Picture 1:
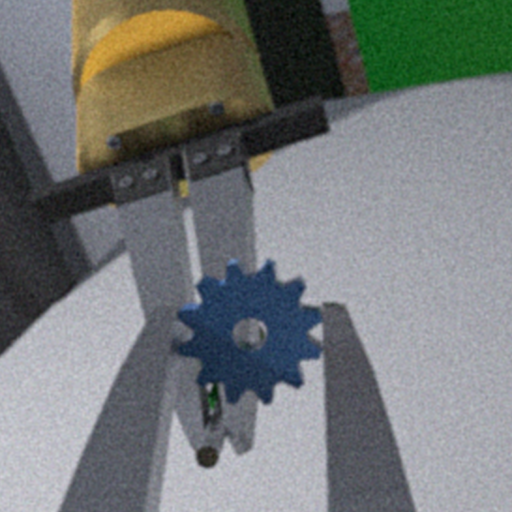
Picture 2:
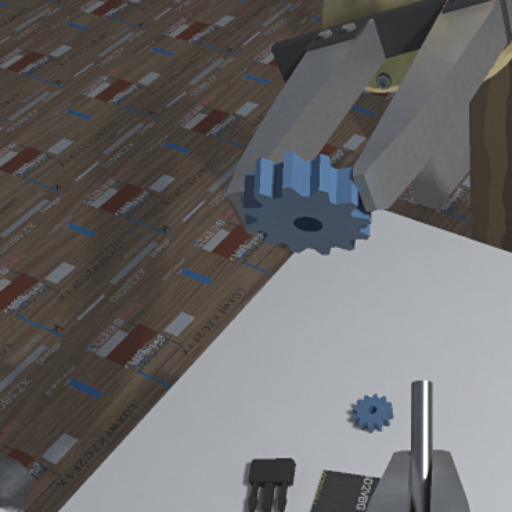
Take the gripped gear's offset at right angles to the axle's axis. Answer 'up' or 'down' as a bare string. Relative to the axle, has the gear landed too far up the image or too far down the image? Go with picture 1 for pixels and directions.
up

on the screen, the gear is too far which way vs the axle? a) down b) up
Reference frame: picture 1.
b

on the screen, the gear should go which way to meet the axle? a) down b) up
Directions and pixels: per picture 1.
a

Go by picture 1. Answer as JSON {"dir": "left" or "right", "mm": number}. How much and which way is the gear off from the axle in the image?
{"dir": "right", "mm": 11.4}

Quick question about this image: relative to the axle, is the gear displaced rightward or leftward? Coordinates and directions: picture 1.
It's displaced rightward.
